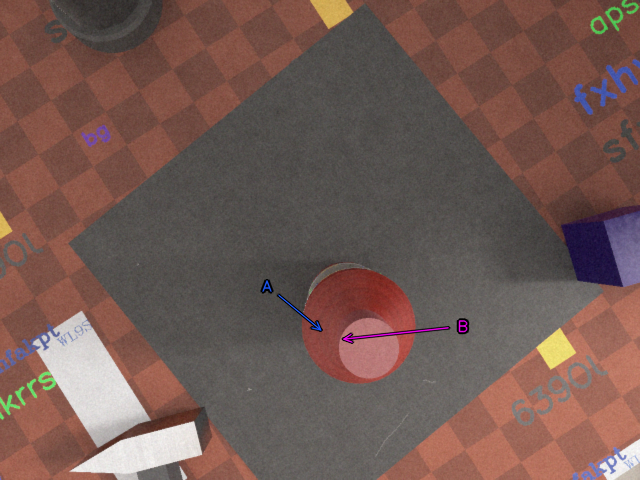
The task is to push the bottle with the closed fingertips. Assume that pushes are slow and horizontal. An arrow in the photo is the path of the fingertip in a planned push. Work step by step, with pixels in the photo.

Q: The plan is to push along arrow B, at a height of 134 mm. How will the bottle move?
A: Center of mass: (351, 312)
Path: (448, 327) to (343, 339)
The push is 134 mm up, and the edge of the base is 34 mm past the center of mass.
Tipping takes table friction over about 0.3, and most tables have more.
Answer: It starts to tip over.
